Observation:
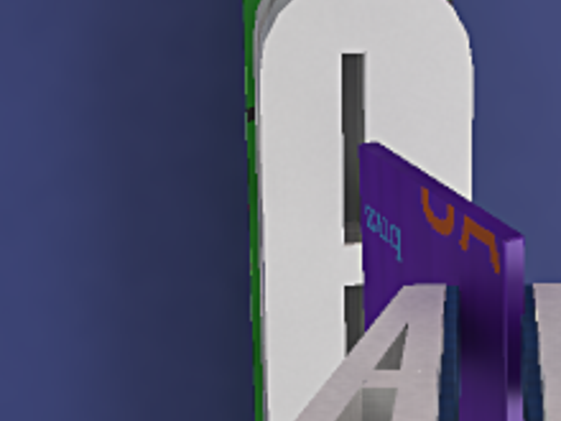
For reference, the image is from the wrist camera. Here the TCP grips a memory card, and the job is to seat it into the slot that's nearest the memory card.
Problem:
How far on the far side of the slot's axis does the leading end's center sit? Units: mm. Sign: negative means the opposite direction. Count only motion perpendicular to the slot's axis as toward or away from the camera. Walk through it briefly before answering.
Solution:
Leading end at [370, 249], slot at [353, 150]
Gap along the axis ≈ 25.4 mm
Pushed straight in, it lands at [346, 174]
Its miss has a component of 20.5 px away from the camera
Scale that way ≈ 7.62 px/mm
Offset = 20.5 / 7.62 = 2.7 mm
Final answer: 2.7
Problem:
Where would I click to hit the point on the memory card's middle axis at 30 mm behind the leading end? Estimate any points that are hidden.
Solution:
[504, 358]
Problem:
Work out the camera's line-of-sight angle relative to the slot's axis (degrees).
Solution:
19 degrees
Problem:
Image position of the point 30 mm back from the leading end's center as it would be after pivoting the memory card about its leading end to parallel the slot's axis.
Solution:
[410, 375]
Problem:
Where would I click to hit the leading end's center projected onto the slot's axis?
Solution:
[378, 221]
